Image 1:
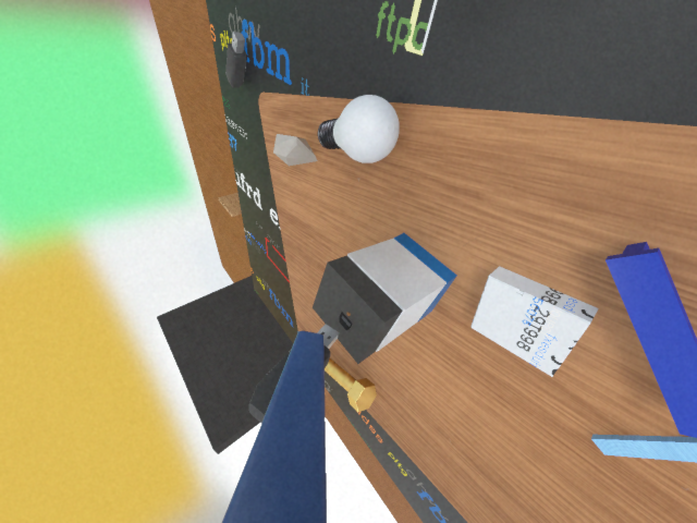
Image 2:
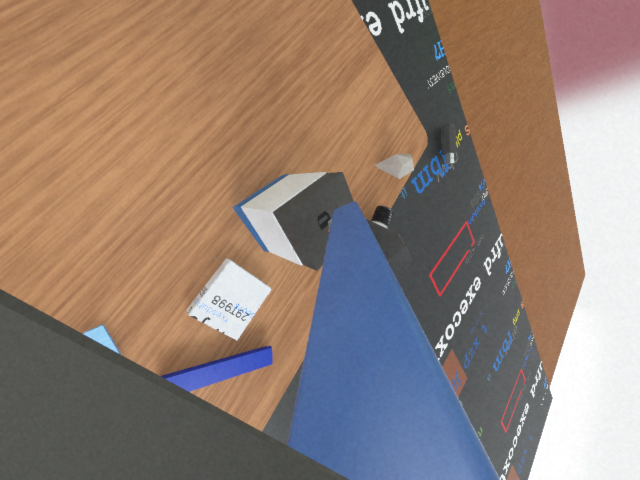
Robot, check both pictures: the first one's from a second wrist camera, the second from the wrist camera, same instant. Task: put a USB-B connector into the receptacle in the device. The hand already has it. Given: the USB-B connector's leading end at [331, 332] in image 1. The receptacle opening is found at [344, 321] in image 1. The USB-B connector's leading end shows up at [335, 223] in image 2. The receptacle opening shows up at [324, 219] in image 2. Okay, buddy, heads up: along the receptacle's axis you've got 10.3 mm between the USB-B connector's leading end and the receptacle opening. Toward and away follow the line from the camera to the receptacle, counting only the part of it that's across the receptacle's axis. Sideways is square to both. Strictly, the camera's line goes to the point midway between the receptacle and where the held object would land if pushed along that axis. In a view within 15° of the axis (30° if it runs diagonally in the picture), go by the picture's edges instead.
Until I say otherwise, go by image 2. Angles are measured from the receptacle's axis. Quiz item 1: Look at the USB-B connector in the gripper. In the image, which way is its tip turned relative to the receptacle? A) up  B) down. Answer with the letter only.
A
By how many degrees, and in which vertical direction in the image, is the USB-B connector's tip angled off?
11° up
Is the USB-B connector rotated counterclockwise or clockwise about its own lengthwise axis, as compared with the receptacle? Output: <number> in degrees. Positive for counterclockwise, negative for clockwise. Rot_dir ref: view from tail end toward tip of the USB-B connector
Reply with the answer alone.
+6
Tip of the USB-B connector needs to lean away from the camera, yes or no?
No
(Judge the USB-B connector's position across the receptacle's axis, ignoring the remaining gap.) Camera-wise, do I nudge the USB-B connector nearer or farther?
farther
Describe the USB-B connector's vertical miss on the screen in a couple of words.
Too far down
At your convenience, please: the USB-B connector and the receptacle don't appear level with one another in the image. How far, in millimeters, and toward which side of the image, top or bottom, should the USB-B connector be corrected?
Toward the top, 0.9 mm
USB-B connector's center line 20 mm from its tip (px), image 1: [305, 362]
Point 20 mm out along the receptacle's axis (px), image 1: [313, 339]
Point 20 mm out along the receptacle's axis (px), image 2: [351, 224]
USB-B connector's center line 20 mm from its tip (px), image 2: [356, 236]
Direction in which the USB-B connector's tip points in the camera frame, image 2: [-0.40, -0.34, 0.85]
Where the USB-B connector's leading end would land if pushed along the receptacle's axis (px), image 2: [322, 221]
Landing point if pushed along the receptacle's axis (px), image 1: [346, 323]
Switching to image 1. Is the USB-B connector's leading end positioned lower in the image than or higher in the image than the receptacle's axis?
Lower
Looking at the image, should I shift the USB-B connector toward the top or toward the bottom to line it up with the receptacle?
Shift it toward the top of the image.
